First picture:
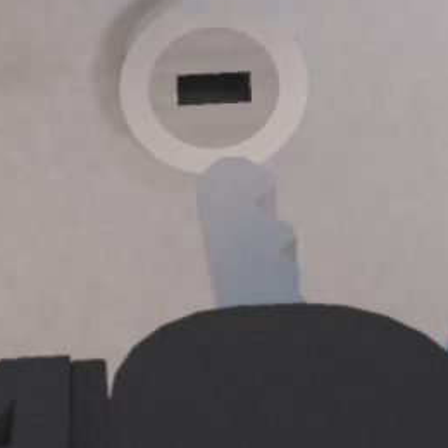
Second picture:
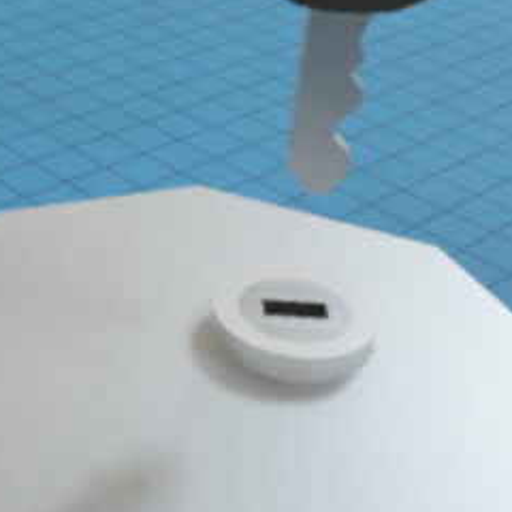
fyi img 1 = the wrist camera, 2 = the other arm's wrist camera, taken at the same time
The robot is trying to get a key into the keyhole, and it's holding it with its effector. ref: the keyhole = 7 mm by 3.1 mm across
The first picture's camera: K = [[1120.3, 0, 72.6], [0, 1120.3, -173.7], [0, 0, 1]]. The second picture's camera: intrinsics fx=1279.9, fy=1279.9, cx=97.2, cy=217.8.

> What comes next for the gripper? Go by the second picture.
It's lined up and straight, so slide it straight in.
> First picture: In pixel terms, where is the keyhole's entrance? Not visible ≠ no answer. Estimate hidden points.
[213, 88]
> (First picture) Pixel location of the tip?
[232, 171]
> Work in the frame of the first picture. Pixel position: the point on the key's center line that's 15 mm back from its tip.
[259, 284]
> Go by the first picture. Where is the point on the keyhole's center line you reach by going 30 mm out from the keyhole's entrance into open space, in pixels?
[262, 283]
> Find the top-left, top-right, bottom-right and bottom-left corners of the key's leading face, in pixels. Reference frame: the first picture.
[220, 157], [243, 156], [244, 184], [221, 185]
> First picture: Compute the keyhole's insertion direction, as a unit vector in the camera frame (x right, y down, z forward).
[0.01, -0.21, 0.98]
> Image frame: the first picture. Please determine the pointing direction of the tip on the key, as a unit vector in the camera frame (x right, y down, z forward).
[0.01, -0.21, 0.98]
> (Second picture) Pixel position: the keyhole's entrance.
[295, 309]
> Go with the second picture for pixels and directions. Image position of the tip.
[313, 188]
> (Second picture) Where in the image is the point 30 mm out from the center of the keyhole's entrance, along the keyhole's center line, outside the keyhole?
[337, 50]
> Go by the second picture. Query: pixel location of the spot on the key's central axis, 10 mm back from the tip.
[328, 98]
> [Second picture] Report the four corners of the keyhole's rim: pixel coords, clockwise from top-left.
[261, 299], [325, 303], [329, 319], [264, 315]
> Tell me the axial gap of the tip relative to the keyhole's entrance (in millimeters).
14.9 mm
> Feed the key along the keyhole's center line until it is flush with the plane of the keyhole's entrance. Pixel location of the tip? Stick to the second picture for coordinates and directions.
[293, 309]
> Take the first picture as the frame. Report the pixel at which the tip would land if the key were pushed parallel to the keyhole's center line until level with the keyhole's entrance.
[212, 89]
